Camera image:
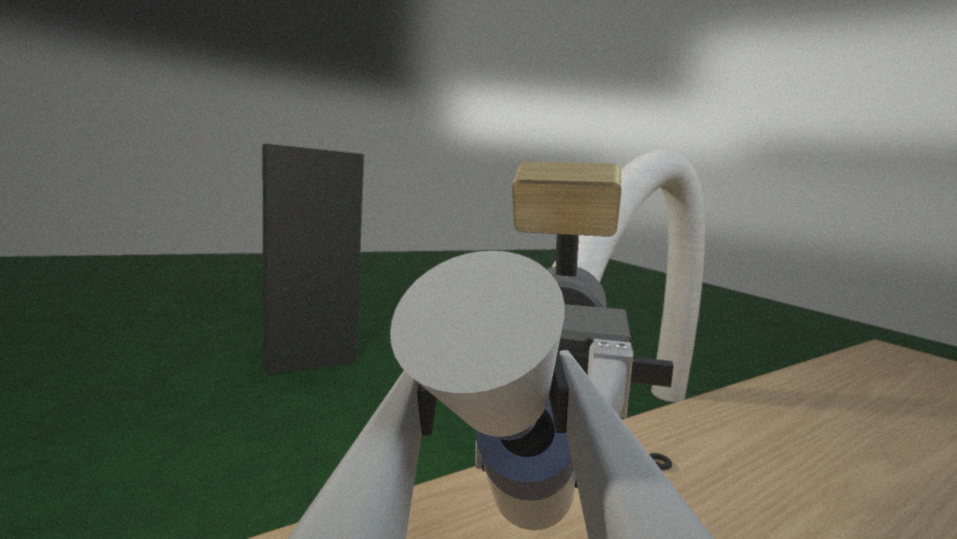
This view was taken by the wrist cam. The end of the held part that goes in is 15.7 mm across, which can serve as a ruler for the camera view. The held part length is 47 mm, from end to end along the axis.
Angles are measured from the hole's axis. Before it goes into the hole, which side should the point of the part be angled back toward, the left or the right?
It should be angled back toward the left.

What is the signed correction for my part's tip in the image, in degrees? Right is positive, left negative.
-5.2°

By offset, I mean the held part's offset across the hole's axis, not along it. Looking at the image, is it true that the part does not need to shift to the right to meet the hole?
No

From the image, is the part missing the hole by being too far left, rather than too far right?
Yes

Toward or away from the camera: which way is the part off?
Away from the camera
